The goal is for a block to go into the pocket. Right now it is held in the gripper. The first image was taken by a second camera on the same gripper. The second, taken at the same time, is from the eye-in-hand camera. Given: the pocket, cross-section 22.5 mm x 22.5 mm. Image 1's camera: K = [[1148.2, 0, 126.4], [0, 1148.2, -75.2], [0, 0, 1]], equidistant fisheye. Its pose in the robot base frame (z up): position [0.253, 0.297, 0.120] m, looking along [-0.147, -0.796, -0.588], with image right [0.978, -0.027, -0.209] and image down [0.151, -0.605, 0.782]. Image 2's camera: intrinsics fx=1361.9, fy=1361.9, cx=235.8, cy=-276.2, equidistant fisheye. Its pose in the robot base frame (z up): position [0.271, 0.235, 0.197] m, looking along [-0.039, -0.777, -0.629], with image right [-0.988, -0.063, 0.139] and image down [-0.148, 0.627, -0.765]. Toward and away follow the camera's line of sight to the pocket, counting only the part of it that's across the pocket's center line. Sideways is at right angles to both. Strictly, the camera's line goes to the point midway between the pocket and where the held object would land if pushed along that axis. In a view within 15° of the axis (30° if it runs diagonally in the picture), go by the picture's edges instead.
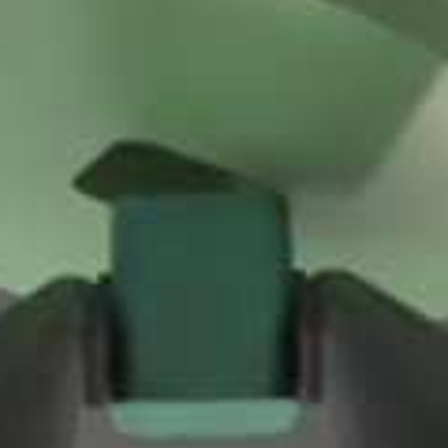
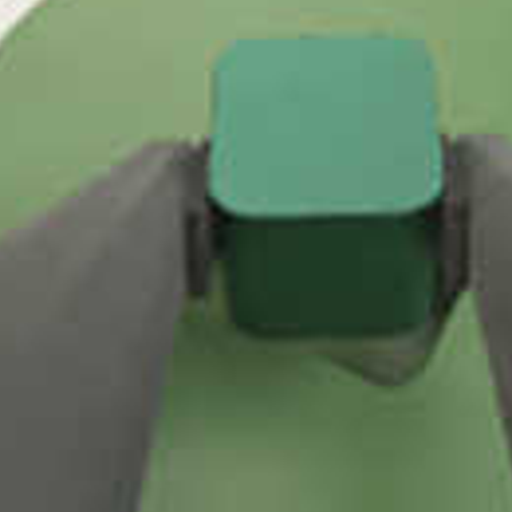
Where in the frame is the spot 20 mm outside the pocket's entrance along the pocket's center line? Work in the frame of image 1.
(139, 337)
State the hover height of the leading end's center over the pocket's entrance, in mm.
3.6 mm
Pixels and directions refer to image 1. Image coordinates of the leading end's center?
(200, 224)
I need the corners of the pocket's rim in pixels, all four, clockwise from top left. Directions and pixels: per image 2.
(316, 164), (485, 248), (407, 401), (224, 306)
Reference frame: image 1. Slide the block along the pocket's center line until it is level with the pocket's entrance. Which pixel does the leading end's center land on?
(205, 199)
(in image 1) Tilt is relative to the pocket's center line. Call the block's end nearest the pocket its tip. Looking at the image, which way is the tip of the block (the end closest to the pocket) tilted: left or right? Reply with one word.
left
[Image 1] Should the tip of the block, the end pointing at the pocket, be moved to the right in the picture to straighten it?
Yes
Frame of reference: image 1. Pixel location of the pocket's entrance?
(171, 191)
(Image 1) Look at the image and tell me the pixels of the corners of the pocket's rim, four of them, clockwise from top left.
(61, 187), (126, 131), (290, 193), (208, 241)
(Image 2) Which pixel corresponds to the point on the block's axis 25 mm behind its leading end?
(324, 122)
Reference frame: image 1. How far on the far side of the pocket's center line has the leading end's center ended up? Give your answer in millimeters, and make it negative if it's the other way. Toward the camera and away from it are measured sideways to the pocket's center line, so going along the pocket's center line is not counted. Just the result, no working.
0.5
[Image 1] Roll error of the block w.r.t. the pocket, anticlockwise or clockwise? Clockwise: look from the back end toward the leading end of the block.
Anticlockwise
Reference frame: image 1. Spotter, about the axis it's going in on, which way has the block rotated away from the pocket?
Counterclockwise
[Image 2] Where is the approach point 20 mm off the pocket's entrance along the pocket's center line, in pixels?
(401, 189)
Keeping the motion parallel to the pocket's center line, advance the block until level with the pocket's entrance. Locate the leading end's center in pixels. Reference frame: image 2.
(320, 268)
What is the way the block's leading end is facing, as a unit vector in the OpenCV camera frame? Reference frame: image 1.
[0.01, -0.82, 0.58]
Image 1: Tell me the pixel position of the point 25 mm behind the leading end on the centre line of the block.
(203, 417)
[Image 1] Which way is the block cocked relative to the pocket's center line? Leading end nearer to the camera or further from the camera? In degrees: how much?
Nearer, 1°
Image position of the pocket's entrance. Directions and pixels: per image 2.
(359, 278)
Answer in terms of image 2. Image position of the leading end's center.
(326, 254)
